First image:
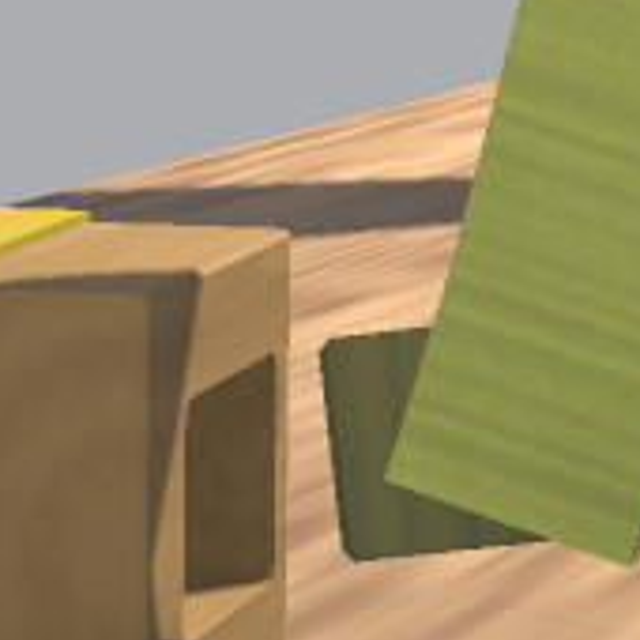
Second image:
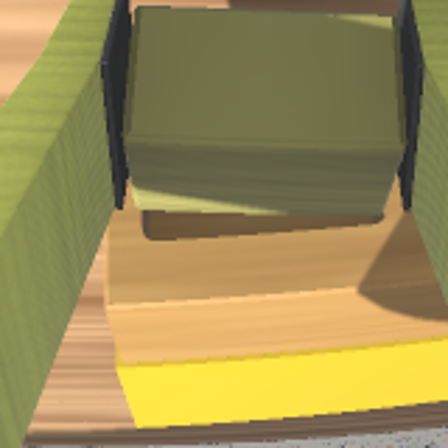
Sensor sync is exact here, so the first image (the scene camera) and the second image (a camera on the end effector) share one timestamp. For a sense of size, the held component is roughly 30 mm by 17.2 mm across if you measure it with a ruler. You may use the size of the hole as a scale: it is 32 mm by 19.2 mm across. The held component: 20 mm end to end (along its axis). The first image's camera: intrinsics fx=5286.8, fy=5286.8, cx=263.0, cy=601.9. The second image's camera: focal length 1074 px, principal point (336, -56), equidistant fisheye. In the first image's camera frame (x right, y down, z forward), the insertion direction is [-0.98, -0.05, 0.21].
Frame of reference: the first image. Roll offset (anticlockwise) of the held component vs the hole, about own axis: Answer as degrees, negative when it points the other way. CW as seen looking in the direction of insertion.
-5
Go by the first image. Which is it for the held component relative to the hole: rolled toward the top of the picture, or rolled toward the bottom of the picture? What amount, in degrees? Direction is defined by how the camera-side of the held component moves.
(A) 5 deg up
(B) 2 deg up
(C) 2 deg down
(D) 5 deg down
A
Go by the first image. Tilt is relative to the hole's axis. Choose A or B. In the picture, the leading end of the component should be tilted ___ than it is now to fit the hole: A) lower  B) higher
B
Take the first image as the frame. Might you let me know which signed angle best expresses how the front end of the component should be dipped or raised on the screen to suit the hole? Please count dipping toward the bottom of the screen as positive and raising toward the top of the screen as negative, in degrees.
-9°
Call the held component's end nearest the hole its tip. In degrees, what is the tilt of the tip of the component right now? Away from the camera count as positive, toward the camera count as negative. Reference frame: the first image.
+3°
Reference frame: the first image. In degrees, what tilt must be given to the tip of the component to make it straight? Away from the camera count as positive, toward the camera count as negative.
-3°
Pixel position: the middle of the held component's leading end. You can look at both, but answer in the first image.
(375, 443)
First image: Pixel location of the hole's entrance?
(231, 494)
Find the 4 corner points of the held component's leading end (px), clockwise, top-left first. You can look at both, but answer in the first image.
(318, 351), (406, 341), (428, 528), (341, 551)
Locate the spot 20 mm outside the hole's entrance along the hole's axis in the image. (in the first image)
(480, 506)
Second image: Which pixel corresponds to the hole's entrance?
(259, 172)
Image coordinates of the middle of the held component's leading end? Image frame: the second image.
(260, 152)
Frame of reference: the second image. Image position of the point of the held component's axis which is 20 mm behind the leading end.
(266, 73)
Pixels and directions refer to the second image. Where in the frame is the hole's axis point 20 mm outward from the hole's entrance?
(256, 81)
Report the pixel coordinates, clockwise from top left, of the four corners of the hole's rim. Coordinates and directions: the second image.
(140, 123), (366, 107), (387, 223), (142, 242)
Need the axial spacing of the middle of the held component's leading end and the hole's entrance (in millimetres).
11.5 mm
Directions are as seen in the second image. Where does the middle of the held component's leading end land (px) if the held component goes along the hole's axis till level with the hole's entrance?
(261, 201)
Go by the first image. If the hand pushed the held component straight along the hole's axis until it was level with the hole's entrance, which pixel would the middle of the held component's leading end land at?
(232, 436)
